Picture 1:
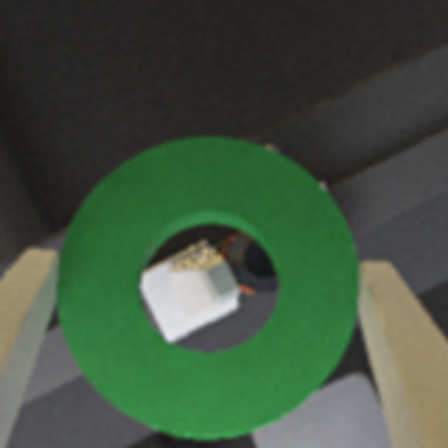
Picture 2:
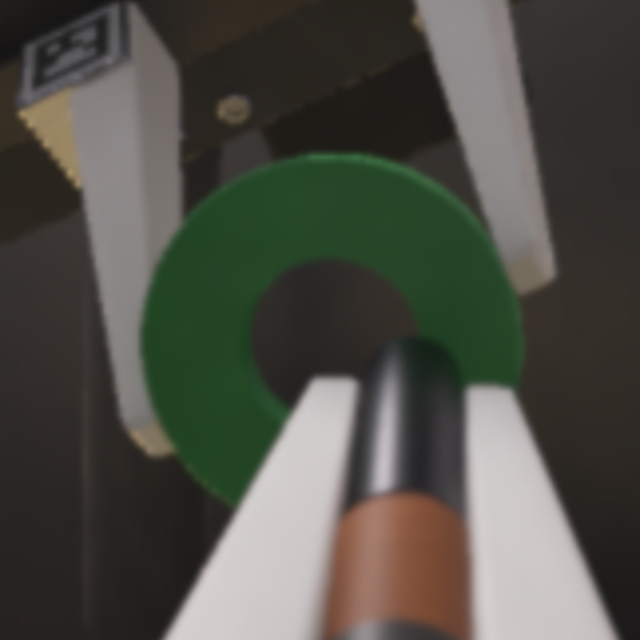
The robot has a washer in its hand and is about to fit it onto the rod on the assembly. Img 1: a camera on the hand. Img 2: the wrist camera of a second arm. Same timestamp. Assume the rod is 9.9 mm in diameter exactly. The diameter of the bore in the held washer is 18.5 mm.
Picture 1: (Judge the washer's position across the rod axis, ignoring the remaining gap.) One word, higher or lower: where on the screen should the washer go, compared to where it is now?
higher
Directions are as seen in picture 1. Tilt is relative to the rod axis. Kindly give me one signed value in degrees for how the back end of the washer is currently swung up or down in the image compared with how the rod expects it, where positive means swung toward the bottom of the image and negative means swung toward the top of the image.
-12°
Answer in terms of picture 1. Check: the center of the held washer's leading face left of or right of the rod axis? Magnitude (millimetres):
Left, 7 mm
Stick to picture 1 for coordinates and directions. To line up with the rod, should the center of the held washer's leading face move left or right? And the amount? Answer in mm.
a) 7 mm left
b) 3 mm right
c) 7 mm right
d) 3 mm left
c
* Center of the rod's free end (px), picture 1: (264,257)
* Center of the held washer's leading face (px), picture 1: (210,289)
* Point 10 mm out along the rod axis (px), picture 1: (268,257)
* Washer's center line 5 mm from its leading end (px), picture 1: (209,282)
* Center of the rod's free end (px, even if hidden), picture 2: (413,375)
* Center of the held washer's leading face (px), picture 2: (330,348)
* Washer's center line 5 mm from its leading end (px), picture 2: (336,341)
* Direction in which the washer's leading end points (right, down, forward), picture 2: [0.00, 0.13, -0.99]
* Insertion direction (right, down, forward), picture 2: [0.04, 0.33, -0.94]
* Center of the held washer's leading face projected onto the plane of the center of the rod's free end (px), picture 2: (326,367)
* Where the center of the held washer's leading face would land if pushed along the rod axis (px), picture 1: (210,288)
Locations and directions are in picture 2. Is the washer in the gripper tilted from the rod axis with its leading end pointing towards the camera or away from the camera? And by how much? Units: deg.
Towards, 11 degrees
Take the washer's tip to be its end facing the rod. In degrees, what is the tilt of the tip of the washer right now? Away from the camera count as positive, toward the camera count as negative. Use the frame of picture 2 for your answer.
-11°
